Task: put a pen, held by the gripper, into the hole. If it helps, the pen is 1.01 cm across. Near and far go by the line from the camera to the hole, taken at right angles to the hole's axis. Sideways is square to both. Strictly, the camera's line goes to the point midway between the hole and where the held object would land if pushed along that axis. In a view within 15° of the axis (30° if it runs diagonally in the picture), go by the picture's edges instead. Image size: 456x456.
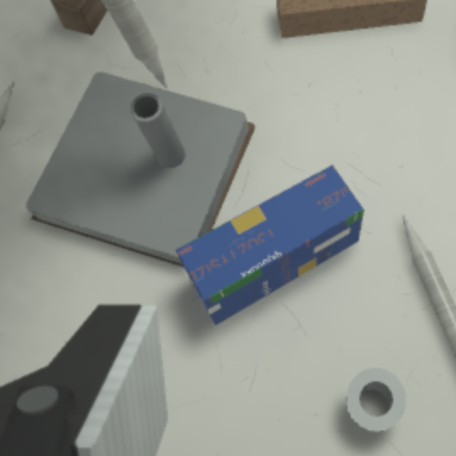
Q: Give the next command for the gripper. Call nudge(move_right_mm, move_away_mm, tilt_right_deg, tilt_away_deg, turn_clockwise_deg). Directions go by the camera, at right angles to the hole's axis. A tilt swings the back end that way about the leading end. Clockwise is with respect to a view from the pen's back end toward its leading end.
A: nudge(-10.9, -2.0, 3, -14, 0)
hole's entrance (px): (146, 107)
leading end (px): (166, 87)
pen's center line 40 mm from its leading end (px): (127, 17)
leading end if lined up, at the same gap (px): (143, 101)
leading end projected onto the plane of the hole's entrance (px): (168, 92)
